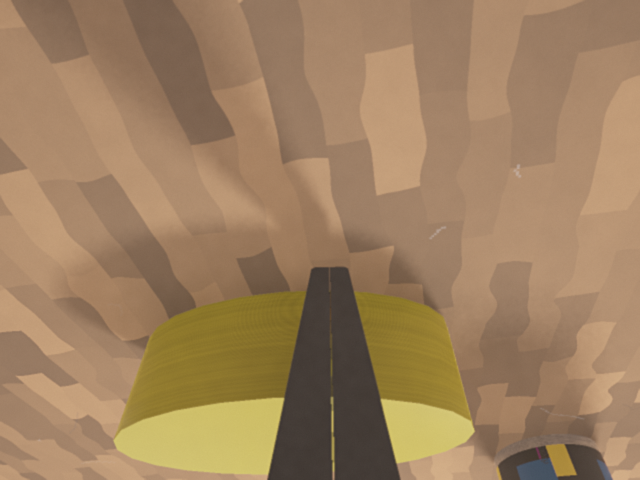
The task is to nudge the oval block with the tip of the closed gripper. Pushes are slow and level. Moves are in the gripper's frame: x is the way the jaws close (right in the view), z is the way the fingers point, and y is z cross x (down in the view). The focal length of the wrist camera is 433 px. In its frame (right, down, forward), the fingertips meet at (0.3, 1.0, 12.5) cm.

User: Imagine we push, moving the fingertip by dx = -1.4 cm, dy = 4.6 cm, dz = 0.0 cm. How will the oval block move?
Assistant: It slides along with almost no turn.

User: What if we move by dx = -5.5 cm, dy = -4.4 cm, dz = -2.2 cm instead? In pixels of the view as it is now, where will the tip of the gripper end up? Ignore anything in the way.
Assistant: (29, 201)
